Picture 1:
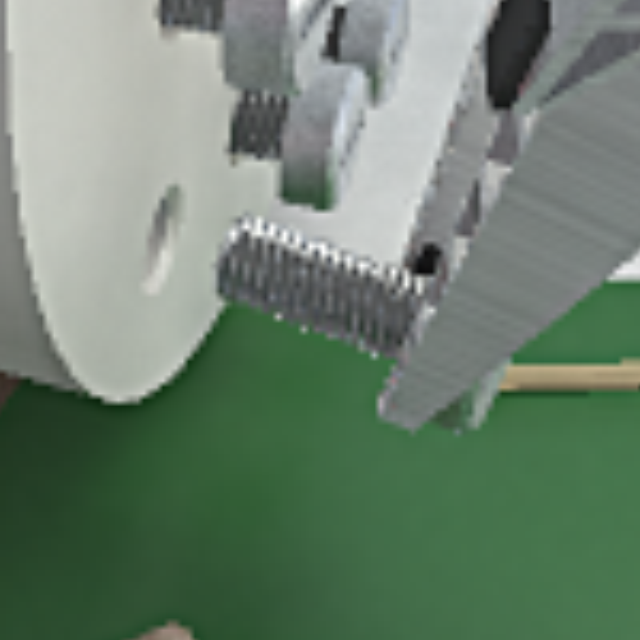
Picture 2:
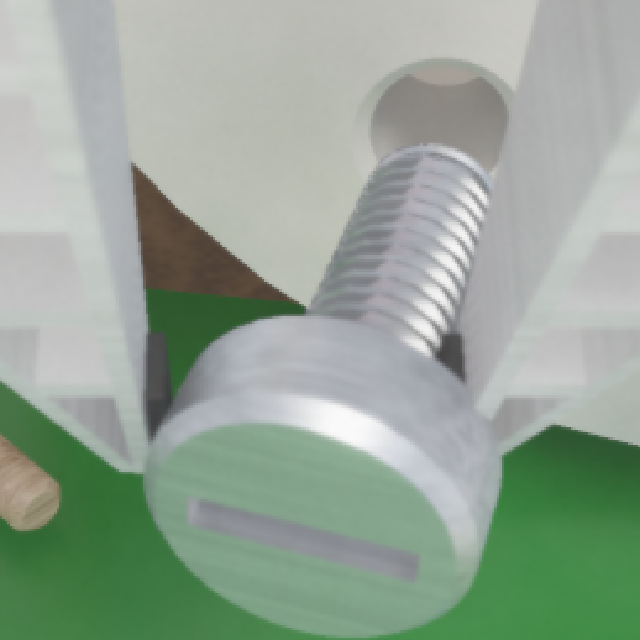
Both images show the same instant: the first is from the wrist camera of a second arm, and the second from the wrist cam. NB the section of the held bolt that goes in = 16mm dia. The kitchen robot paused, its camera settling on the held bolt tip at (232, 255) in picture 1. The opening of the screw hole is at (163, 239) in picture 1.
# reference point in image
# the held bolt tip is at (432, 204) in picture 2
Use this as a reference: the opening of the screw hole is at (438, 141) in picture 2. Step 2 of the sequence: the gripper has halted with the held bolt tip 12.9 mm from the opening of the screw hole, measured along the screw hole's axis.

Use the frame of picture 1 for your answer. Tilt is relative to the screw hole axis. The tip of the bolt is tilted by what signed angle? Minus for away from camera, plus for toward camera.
-8°

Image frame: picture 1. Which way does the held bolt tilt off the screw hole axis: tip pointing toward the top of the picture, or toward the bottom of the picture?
up

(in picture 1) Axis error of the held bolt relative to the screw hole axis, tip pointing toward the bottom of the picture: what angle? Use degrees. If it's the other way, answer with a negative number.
-6

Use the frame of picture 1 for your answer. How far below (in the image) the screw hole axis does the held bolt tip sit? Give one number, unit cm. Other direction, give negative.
-0.02
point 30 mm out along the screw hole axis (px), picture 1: (325, 278)
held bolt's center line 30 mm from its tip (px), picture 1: (389, 311)
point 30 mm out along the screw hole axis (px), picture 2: (423, 303)
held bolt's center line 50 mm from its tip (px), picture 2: (302, 533)
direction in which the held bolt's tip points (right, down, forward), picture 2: [0.32, -0.75, 0.58]
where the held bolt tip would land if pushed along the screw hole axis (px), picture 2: (438, 140)
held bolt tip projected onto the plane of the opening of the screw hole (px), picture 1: (163, 238)
